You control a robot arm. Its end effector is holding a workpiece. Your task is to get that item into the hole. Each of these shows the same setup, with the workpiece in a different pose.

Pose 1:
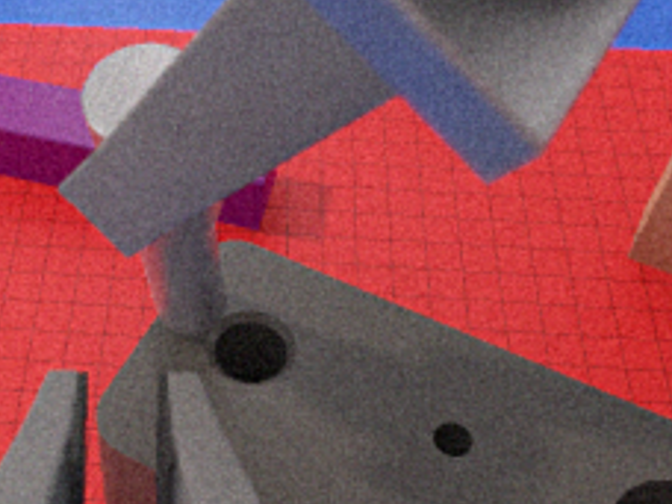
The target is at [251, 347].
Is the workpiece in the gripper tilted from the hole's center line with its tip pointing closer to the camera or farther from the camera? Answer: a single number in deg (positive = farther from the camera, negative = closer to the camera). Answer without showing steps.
10
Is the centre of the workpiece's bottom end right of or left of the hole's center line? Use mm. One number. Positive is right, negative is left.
-13.0
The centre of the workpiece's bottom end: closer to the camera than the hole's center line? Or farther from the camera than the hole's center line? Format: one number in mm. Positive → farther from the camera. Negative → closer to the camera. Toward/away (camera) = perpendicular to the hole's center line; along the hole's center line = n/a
8.7

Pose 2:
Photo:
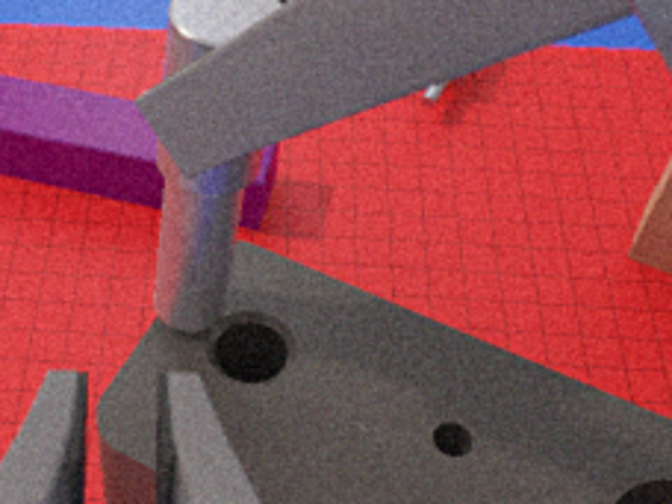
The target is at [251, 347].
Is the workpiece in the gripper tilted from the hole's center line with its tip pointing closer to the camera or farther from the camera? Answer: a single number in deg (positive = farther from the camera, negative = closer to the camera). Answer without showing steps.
-6
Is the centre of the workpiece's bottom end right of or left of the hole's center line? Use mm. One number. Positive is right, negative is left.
-13.8
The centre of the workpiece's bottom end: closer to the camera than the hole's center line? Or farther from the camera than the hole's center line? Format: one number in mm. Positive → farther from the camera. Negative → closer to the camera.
8.5

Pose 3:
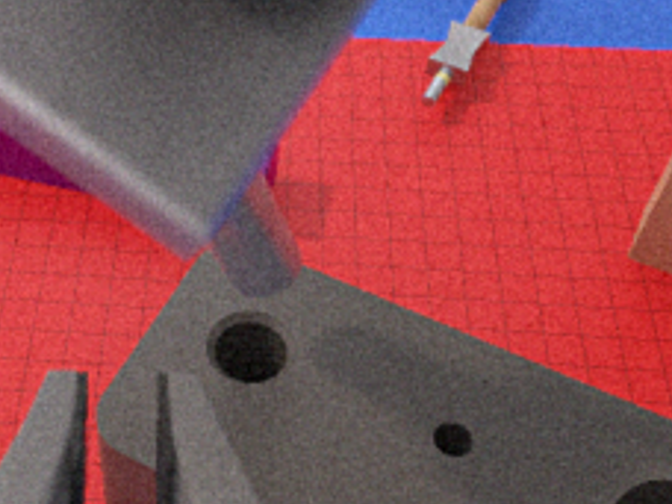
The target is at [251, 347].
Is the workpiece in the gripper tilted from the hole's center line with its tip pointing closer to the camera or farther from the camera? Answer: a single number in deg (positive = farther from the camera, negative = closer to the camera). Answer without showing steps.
6
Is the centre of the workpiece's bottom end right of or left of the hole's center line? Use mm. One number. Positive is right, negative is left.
1.4
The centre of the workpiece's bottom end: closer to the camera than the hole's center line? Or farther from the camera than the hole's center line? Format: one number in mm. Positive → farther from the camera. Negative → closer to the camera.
4.2

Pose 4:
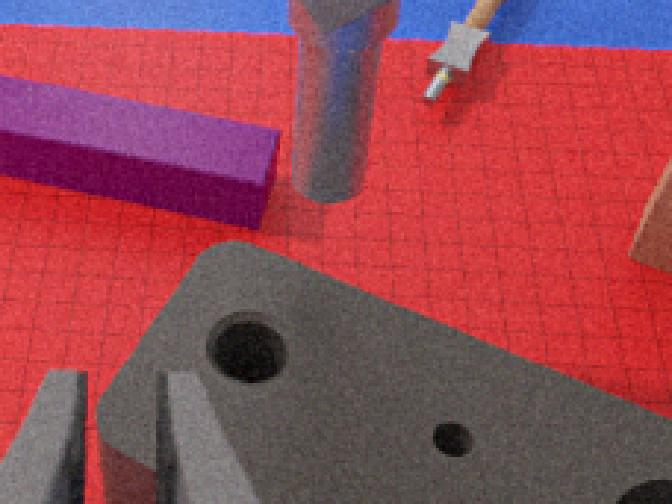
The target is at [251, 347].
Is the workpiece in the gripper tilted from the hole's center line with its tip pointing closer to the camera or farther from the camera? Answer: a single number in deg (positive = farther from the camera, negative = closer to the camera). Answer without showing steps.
-2
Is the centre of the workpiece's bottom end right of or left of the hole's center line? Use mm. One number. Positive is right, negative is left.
11.1
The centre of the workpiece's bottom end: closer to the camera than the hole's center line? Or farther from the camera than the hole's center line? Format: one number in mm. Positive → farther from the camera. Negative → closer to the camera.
28.3

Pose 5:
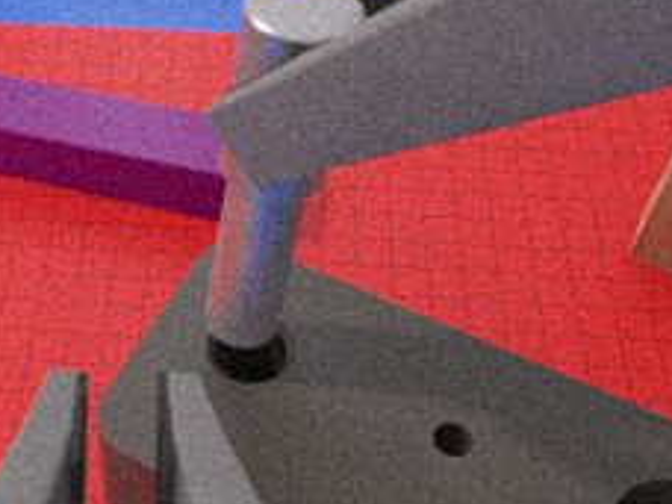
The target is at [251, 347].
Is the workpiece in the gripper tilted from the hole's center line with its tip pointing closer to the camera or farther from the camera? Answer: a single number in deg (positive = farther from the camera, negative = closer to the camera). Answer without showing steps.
-8
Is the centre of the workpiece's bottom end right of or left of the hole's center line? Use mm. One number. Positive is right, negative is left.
-2.6
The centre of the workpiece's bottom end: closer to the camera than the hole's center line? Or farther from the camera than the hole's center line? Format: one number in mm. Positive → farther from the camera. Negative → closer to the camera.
1.3

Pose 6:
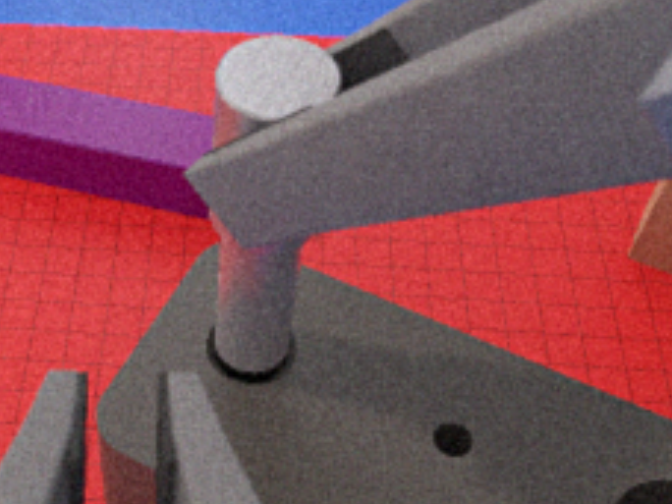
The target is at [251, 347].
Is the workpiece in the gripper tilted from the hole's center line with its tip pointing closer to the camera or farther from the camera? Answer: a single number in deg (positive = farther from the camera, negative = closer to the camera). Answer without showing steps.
0
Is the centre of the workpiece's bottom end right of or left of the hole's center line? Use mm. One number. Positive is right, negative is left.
0.0
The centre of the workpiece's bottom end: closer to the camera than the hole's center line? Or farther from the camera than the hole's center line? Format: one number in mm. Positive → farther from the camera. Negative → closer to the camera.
0.0

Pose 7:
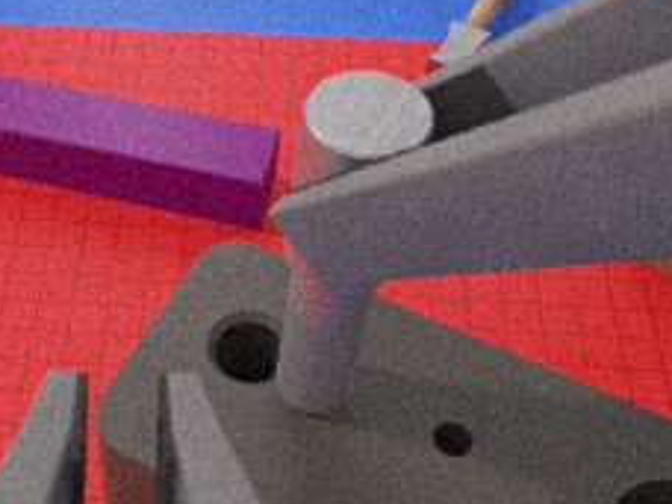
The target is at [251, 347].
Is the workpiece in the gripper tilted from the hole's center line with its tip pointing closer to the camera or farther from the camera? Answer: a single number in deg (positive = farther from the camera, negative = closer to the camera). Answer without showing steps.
-2
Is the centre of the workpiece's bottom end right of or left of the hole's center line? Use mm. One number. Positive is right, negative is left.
13.5
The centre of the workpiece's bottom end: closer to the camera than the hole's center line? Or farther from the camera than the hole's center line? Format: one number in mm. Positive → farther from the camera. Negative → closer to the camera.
-7.0

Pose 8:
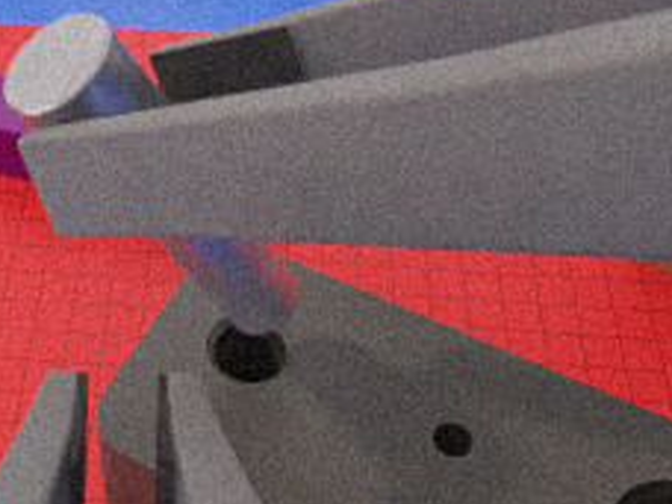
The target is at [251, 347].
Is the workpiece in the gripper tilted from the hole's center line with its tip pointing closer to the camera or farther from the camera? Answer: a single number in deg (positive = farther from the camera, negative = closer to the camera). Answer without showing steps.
6
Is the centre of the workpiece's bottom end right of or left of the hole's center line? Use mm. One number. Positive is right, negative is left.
2.4
